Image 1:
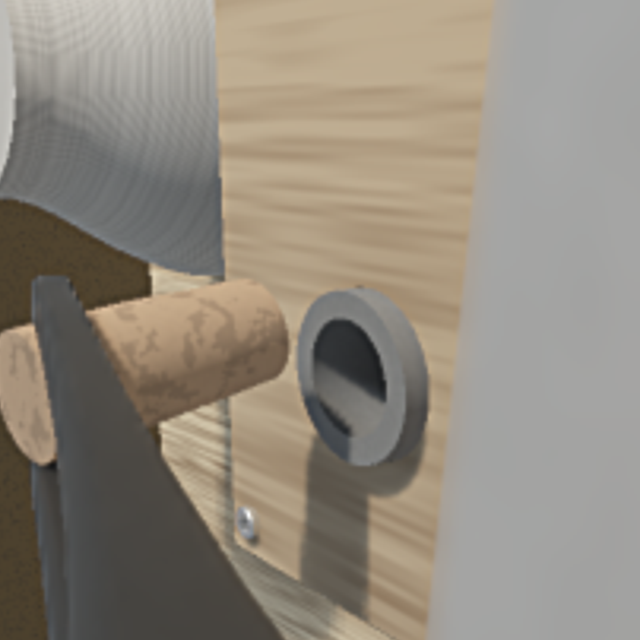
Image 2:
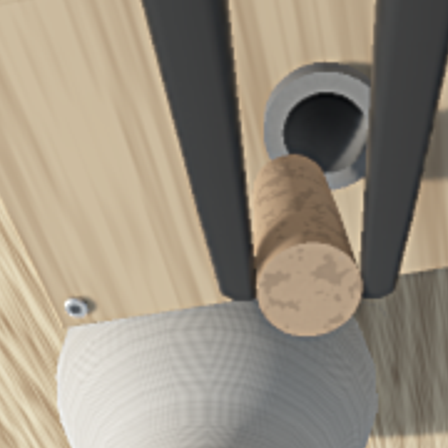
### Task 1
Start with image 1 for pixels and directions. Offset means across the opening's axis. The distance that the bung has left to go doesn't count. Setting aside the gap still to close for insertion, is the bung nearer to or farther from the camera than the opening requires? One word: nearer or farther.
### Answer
farther
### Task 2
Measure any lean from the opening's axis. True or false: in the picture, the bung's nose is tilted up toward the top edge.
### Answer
True
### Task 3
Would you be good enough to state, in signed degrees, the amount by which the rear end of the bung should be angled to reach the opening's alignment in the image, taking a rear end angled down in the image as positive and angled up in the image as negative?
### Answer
-7.2°
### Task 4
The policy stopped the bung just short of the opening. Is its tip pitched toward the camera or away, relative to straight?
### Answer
Its tip is pitched away from the camera.
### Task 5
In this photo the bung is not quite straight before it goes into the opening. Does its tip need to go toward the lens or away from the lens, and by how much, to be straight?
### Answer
Toward the lens, 3.2°
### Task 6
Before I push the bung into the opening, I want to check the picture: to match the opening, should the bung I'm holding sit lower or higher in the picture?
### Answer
lower
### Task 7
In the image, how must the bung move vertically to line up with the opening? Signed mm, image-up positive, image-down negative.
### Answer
-7 mm
